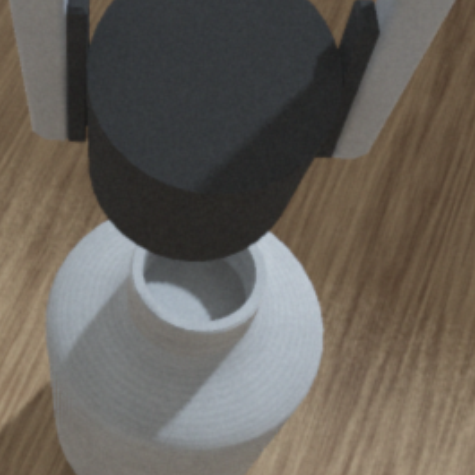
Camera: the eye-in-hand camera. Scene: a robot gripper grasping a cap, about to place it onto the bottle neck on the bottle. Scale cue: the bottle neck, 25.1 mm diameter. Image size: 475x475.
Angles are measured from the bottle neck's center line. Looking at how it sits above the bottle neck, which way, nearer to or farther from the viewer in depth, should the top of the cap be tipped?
Away from the viewer
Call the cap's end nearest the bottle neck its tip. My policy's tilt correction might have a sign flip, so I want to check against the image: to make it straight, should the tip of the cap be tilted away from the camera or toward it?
The tip should be tilted toward the camera.
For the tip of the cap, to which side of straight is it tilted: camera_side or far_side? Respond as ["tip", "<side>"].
["tip", "far_side"]
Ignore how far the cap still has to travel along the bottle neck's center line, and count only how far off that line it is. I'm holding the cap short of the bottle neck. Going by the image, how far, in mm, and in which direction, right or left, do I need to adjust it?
5.3 mm, right
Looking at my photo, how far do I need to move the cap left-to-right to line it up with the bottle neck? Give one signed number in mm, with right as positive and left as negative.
+5.3 mm
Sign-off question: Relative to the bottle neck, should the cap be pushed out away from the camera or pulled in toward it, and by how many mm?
In toward the camera, 3.4 mm
